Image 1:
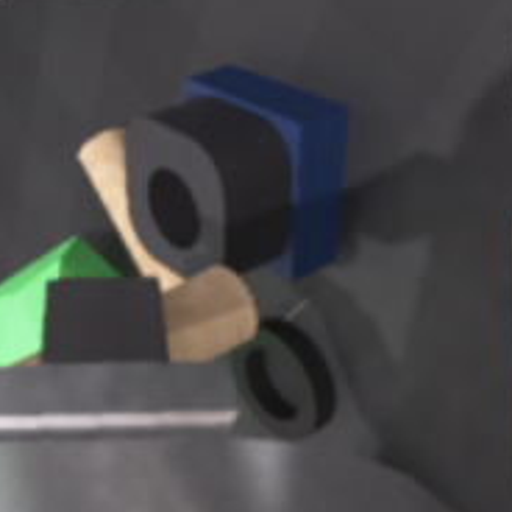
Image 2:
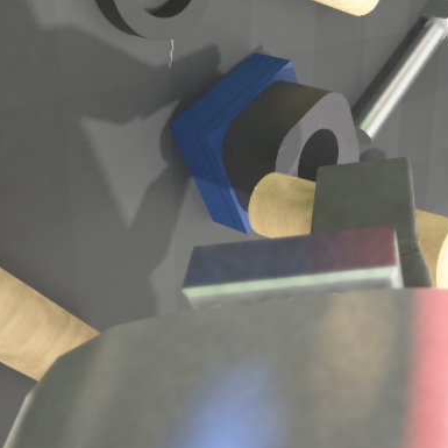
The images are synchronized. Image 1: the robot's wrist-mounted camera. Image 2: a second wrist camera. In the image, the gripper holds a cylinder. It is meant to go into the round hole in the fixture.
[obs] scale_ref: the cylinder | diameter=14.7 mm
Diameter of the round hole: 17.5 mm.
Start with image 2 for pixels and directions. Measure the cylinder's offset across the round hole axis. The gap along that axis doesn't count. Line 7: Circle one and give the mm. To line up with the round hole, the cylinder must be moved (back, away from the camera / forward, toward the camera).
Back, away from the camera, 21.1 mm

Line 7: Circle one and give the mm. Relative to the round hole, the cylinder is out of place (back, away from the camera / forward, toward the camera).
Forward, toward the camera, 21.1 mm

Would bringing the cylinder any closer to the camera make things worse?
Yes

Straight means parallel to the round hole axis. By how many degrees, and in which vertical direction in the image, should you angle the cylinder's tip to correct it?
2° up

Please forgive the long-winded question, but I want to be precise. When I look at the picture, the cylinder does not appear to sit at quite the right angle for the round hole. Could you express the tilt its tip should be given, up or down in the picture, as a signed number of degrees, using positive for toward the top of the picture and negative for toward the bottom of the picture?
+2°

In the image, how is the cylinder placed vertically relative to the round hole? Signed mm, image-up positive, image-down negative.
-13.5 mm

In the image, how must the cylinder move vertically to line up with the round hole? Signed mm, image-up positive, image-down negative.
+13.5 mm

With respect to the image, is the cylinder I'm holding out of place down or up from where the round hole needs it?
down
